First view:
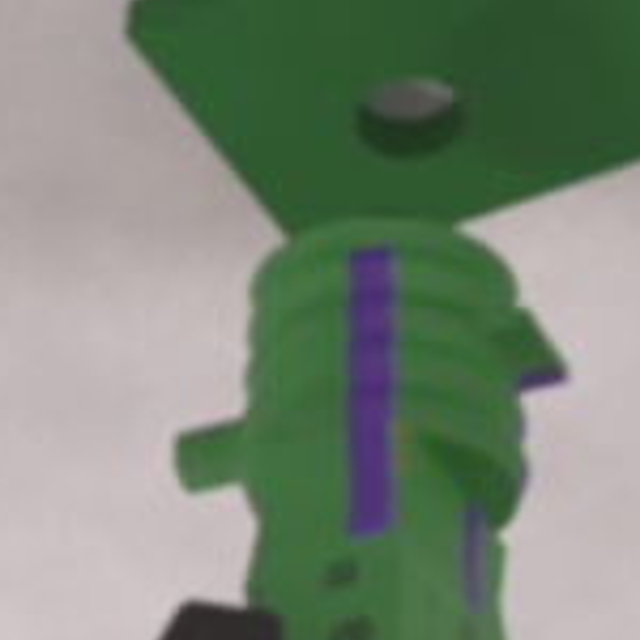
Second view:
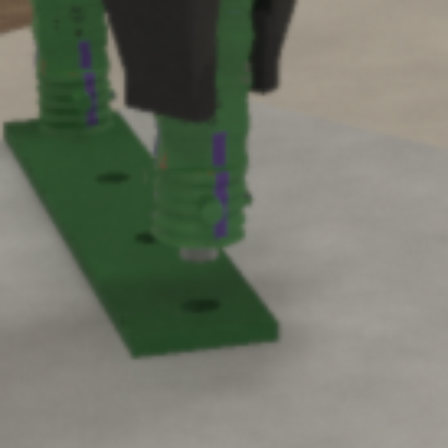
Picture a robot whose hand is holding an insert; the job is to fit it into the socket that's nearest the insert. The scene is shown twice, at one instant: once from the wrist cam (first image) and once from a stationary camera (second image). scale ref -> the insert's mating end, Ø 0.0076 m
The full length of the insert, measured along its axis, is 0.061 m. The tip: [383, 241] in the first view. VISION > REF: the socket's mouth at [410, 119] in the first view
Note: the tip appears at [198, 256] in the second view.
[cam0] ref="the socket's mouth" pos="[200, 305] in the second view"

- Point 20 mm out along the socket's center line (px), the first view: [423, 325]

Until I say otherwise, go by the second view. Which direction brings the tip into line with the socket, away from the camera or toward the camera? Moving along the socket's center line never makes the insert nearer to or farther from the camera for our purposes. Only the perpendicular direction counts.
Away

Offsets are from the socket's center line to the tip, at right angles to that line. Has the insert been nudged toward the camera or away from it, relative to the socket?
Toward it
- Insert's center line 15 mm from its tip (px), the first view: [383, 424]

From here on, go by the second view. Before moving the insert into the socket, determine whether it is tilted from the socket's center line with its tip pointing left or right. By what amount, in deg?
Left, 4°
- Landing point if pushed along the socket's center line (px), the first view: [378, 129]
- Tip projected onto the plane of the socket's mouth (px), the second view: [201, 309]
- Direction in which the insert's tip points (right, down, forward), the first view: [0.00, -0.72, 0.69]
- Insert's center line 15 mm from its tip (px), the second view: [200, 186]
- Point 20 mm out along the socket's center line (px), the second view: [194, 212]

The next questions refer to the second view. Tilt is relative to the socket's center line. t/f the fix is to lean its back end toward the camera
false

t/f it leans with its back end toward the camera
true
